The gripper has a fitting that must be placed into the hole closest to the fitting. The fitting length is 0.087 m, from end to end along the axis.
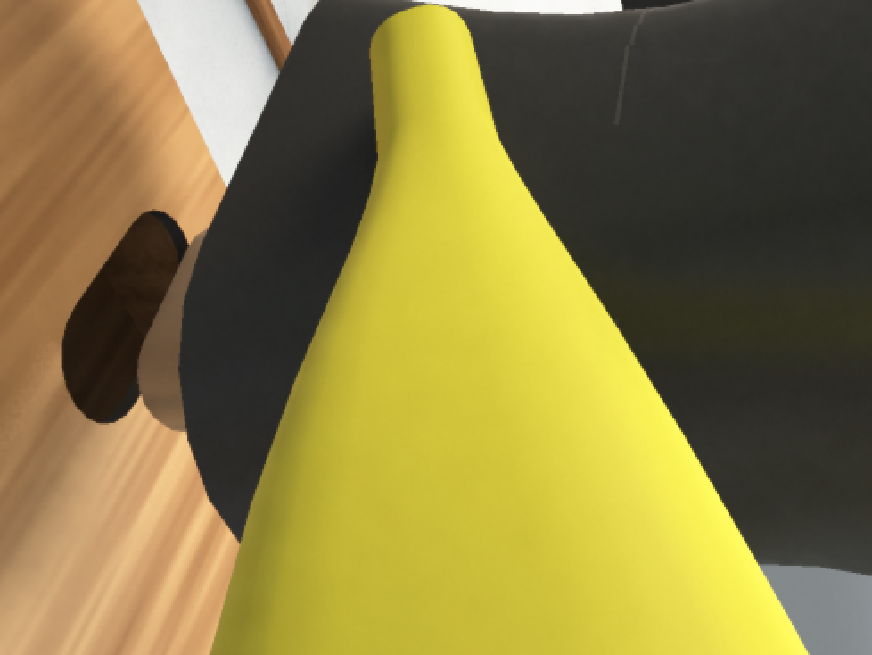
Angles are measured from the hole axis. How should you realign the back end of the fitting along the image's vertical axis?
Tilt it down
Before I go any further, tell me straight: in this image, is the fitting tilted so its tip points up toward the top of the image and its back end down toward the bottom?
No
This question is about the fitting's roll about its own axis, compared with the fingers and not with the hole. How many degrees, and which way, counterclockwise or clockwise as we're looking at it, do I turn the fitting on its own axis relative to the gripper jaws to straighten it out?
8 degrees clockwise
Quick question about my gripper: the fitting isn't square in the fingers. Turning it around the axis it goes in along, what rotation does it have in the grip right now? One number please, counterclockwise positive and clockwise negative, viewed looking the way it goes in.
8°
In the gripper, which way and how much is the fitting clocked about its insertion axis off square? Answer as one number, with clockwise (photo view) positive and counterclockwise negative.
-8°
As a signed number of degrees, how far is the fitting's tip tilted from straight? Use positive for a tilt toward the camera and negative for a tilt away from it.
-4°
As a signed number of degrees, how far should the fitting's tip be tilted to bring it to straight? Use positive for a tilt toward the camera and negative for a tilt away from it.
+4°
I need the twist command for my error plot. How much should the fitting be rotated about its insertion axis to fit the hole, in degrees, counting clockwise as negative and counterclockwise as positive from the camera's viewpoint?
-8°
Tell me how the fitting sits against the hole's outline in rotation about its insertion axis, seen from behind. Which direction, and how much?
Counterclockwise, 8 degrees
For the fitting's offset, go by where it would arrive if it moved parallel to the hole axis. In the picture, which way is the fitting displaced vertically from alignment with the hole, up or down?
Down
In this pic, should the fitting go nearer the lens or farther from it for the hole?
Farther
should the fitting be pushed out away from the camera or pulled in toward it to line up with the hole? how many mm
pushed out away from the camera, 2 mm
